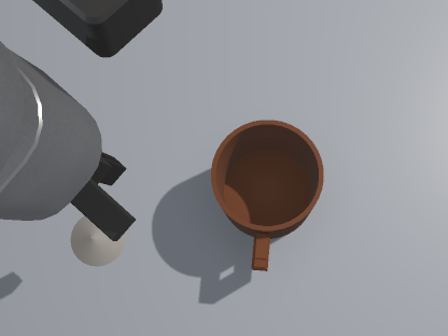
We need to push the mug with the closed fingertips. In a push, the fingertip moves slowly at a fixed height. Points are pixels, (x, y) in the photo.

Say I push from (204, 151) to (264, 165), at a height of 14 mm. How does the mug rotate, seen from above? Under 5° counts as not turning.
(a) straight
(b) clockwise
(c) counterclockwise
b
